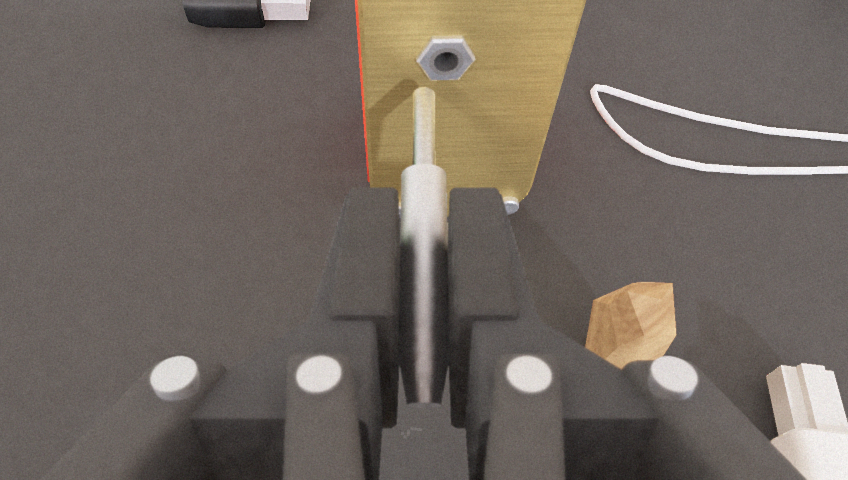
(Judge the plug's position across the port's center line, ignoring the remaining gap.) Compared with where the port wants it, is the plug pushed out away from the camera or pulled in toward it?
Pushed out
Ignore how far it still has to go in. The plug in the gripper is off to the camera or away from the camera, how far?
Away from the camera, 3.6 mm.
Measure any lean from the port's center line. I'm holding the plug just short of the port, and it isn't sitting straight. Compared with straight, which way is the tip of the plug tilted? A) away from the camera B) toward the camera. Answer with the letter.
B
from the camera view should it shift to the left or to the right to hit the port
to the right
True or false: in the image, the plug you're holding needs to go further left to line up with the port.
False
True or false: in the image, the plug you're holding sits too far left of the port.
True
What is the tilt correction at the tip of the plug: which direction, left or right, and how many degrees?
Left, 5°
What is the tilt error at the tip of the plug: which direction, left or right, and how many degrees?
Right, 5°
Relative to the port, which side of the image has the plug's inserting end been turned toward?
Right
